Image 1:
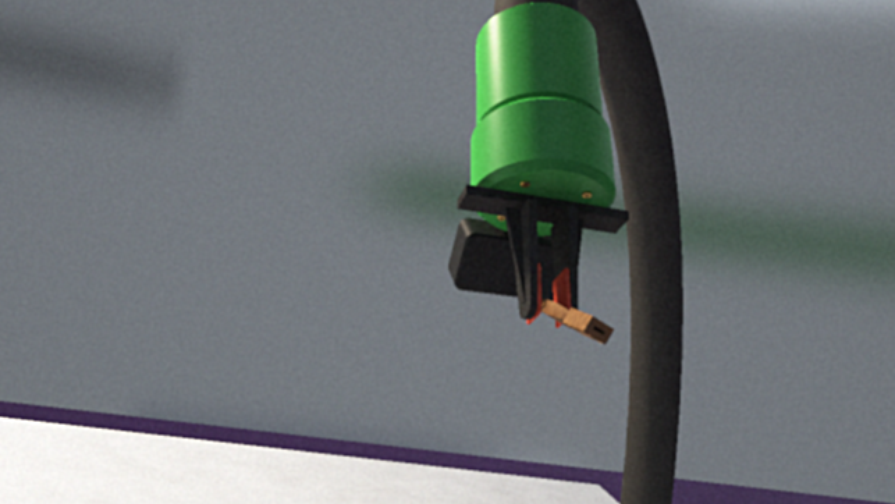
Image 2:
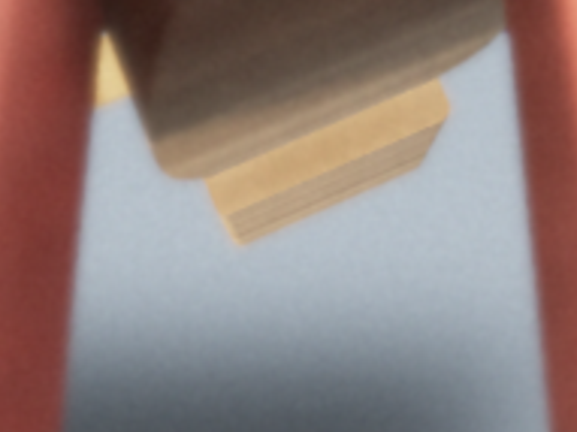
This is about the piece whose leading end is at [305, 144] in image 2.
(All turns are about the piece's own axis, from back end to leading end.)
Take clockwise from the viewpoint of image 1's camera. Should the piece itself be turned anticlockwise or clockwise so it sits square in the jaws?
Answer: anticlockwise
